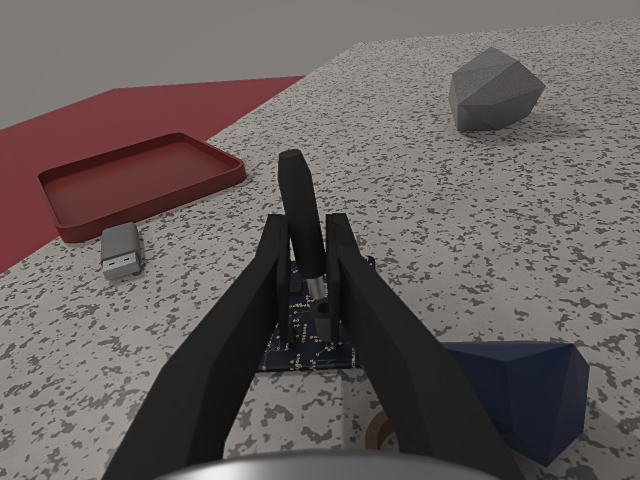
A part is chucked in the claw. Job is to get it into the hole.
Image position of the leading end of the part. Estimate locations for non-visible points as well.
(318, 296)

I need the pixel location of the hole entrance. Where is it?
(325, 307)

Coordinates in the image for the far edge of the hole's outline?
(324, 302)

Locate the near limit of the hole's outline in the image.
(326, 313)

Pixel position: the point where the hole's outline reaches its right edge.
(333, 306)

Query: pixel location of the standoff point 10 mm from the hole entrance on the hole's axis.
(321, 284)

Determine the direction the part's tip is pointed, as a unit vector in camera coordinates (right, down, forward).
[0.15, 0.85, 0.50]

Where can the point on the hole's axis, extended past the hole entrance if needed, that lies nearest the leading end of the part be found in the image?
(323, 297)

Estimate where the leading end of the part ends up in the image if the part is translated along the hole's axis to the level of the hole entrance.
(320, 306)

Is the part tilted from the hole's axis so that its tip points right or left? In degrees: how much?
right, 1°

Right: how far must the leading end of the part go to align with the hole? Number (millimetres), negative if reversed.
1.7

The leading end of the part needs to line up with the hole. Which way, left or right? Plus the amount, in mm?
right, 1.7 mm

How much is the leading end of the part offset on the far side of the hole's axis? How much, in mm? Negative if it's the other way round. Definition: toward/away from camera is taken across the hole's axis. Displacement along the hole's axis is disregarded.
1.1

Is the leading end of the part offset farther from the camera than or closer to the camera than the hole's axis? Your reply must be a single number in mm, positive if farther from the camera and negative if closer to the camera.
1.1
